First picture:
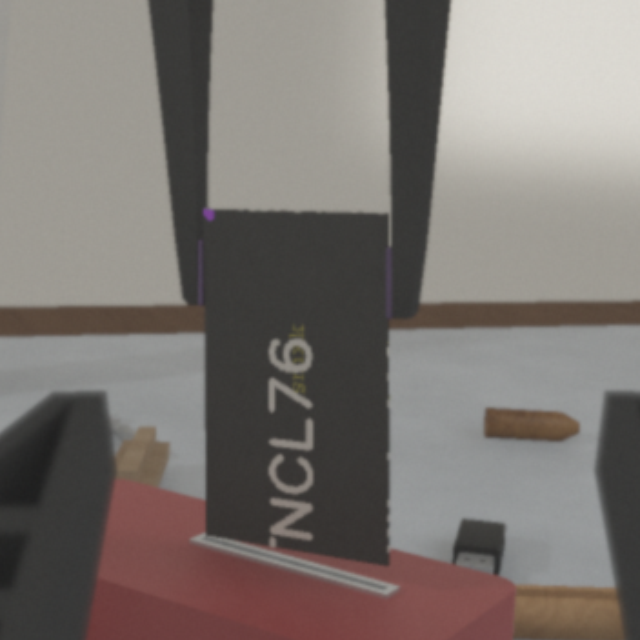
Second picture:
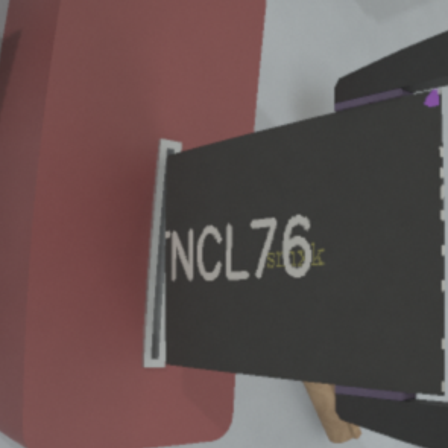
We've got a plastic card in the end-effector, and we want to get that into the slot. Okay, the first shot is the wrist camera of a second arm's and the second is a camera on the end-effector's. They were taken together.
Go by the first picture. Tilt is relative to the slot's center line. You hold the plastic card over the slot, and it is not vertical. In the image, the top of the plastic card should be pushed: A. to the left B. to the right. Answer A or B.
B
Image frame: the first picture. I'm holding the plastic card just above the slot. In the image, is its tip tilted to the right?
Yes
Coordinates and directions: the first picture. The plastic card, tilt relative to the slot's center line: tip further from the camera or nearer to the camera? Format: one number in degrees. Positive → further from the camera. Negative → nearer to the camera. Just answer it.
-2
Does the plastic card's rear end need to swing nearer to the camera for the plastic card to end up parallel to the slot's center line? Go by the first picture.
yes
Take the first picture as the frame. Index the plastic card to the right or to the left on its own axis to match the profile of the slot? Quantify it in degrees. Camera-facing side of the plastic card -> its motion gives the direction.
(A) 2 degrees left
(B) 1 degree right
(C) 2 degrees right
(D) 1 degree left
A
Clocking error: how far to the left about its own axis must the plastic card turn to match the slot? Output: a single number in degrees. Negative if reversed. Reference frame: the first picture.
+2
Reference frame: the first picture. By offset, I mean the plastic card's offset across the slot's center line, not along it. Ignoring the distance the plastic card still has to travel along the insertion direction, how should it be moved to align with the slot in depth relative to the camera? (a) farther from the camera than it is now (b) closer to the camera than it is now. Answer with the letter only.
a
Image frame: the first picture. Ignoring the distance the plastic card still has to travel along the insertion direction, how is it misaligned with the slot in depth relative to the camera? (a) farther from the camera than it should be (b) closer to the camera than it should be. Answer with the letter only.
b
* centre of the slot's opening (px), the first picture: (290, 562)
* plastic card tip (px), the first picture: (294, 550)
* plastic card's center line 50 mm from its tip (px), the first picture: (293, 353)
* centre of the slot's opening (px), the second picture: (161, 253)
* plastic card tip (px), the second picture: (166, 259)
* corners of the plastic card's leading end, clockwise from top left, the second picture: (166, 160), (169, 161), (167, 359), (164, 359)
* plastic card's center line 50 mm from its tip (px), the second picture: (300, 249)
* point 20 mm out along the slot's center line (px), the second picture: (206, 256)
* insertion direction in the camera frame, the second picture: [-0.72, -0.06, 0.69]
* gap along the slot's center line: 3.5 mm
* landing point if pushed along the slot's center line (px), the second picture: (158, 258)
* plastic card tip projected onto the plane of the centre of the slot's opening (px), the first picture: (293, 564)
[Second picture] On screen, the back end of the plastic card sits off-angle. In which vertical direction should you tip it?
Down
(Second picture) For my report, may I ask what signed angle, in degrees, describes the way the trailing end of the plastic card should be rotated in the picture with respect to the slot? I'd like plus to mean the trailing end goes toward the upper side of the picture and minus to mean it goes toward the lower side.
-4°
